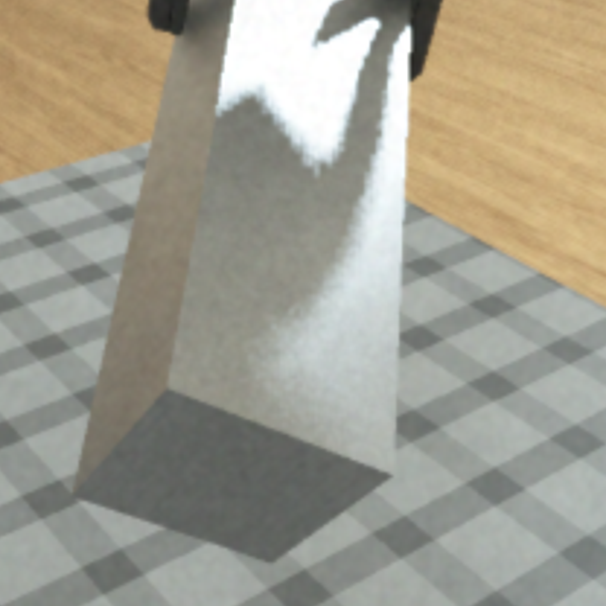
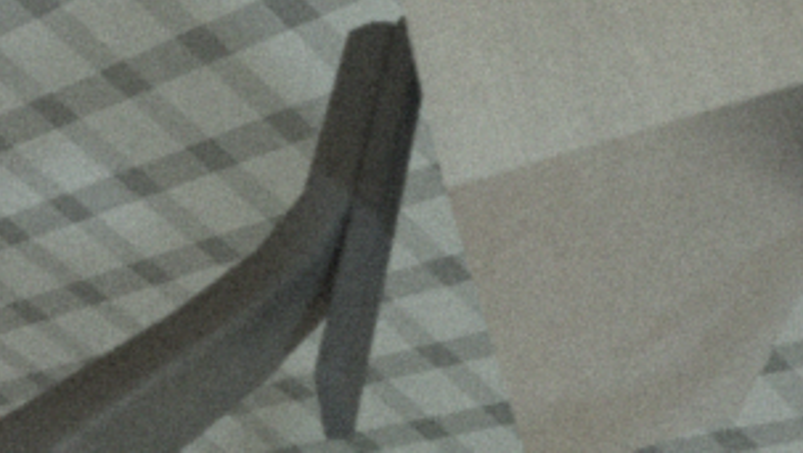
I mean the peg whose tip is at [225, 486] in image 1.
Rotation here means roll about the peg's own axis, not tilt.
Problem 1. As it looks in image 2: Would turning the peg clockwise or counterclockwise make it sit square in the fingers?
Clockwise
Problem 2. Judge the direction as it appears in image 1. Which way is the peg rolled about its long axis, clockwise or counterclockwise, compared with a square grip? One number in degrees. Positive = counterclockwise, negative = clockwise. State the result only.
-19
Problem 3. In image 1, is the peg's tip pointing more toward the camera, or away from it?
Toward
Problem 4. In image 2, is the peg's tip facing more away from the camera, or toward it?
Away
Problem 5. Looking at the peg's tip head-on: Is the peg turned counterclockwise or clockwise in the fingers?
Clockwise
